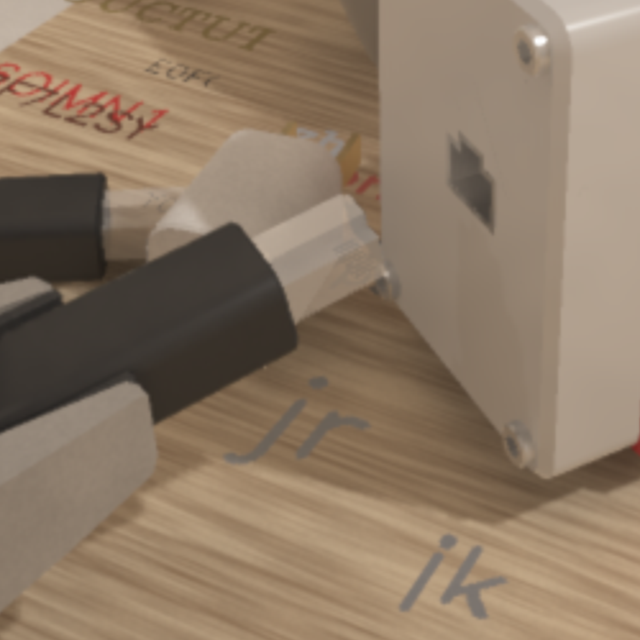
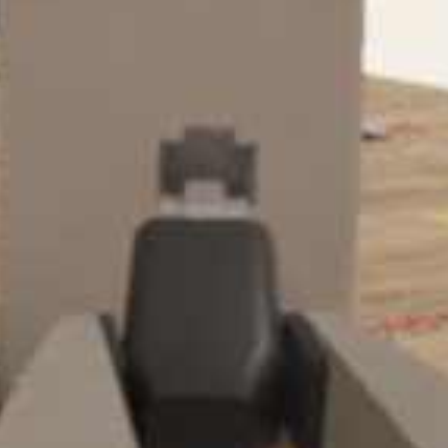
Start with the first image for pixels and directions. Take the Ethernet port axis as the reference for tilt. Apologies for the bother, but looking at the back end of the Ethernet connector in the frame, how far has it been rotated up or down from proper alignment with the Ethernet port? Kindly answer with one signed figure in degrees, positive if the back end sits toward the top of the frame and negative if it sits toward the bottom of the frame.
-9°

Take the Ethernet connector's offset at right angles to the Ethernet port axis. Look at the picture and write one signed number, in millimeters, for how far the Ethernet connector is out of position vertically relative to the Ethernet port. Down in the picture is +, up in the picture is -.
+2 mm

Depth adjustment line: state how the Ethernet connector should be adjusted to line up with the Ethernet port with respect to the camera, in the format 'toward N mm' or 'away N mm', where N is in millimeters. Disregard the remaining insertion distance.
toward 2 mm

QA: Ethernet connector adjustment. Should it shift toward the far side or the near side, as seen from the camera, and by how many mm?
Near side, 2 mm

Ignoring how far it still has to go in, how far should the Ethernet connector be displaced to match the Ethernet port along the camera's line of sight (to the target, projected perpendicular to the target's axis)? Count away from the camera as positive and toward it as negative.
-2 mm

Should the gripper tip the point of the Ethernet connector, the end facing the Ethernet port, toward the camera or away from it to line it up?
Away from it

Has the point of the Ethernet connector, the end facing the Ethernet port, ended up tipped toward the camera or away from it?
Toward the camera
